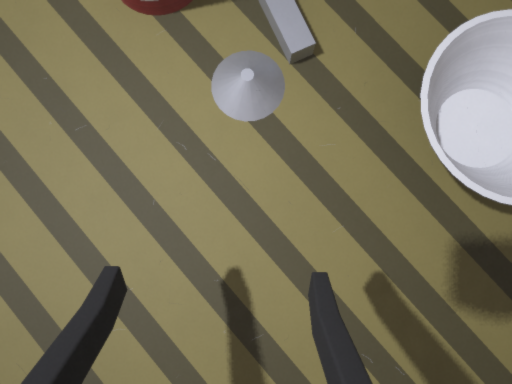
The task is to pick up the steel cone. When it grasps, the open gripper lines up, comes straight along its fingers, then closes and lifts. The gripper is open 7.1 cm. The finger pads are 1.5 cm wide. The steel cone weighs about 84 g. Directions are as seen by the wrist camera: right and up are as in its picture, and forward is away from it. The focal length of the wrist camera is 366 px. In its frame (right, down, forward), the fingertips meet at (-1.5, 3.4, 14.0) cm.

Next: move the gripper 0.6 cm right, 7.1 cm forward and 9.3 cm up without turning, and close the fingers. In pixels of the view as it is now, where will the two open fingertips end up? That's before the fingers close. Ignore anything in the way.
(179, 88) and (302, 91)

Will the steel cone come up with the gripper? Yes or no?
No

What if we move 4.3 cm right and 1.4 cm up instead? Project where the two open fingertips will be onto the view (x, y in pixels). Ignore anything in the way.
(235, 242) and (421, 247)

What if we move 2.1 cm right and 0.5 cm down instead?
(178, 292) and (364, 298)

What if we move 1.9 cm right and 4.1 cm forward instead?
(193, 259) and (337, 263)

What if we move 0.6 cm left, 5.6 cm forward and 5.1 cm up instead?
(151, 159) and (283, 162)
